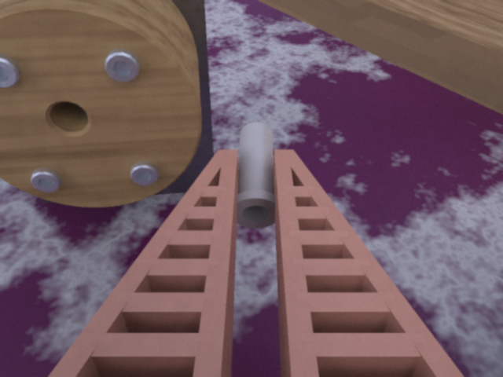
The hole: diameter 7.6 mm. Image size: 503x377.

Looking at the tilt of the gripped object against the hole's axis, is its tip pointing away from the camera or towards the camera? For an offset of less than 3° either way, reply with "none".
Towards
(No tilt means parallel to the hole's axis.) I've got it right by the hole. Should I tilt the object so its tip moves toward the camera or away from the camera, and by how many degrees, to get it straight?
Tip away from the camera, 8°
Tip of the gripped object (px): [256, 134]
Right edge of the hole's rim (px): [87, 120]
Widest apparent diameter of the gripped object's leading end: 32 px
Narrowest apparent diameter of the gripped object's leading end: 24 px
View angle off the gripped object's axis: 44°
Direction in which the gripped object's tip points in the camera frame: [0.01, -0.77, 0.63]
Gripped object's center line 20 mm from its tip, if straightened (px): [269, 197]
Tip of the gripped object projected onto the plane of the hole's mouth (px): [255, 127]
